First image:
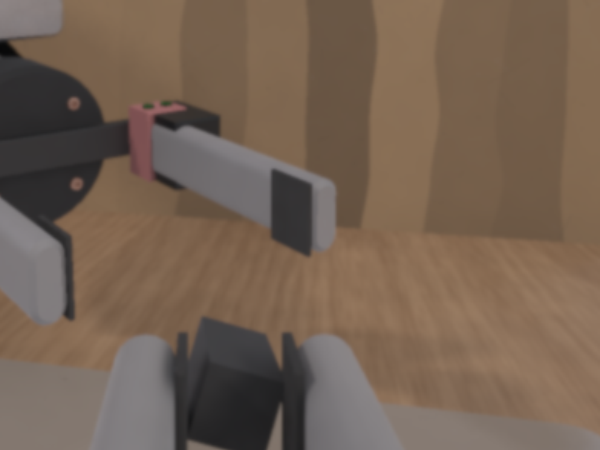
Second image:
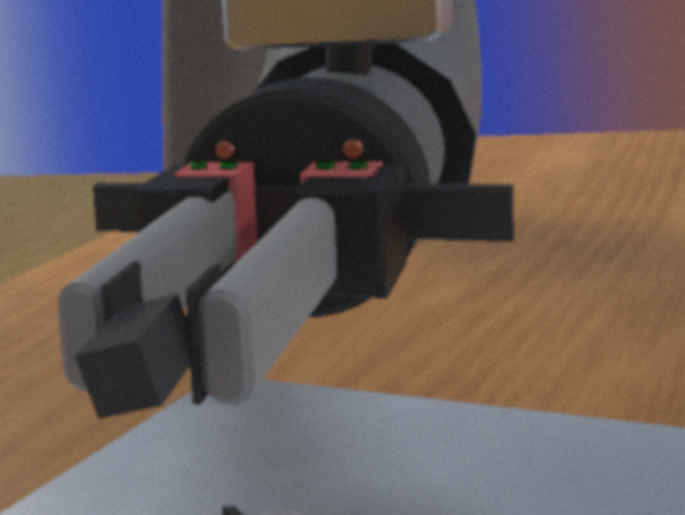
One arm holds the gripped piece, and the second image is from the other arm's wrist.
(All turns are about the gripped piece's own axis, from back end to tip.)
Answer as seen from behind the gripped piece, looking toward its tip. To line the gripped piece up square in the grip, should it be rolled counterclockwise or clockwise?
counterclockwise
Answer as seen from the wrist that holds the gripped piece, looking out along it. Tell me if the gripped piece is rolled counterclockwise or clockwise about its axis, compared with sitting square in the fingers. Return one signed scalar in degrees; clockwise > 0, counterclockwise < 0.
+17
